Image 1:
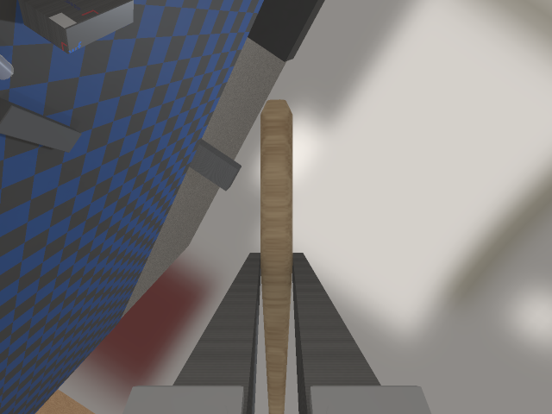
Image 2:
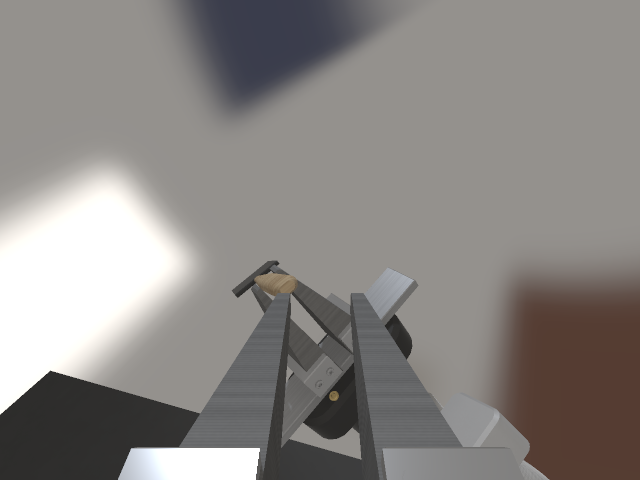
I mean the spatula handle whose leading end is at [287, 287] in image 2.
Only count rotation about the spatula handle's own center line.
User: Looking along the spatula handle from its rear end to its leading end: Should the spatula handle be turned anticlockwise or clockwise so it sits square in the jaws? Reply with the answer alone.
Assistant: clockwise
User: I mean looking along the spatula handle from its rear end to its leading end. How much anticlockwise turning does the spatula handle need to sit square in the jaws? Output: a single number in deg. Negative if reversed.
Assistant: -7
